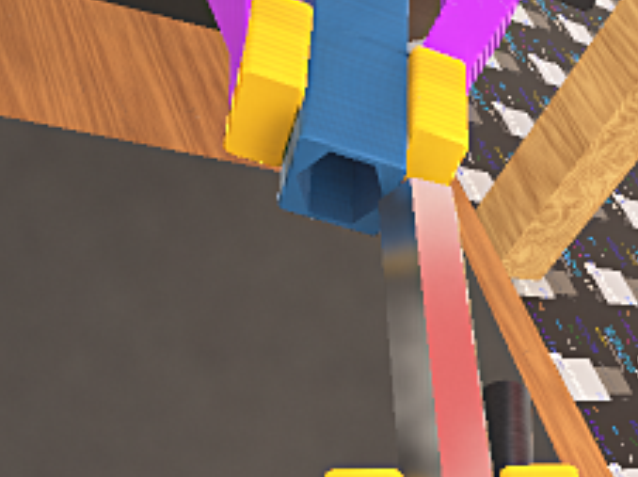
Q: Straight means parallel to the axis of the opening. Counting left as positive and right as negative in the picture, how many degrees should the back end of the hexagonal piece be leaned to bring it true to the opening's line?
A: 4°
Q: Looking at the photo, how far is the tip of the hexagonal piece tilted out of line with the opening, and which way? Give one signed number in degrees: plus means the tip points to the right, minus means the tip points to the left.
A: -4°
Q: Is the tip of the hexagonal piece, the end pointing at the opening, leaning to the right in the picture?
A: No
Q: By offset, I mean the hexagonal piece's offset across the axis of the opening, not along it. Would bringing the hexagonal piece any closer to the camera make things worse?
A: No
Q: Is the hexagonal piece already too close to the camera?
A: No
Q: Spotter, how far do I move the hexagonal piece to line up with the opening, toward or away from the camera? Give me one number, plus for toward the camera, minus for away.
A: +2.1 mm
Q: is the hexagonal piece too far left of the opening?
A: no
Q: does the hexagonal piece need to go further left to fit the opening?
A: yes
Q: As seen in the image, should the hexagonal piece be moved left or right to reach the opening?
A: Left
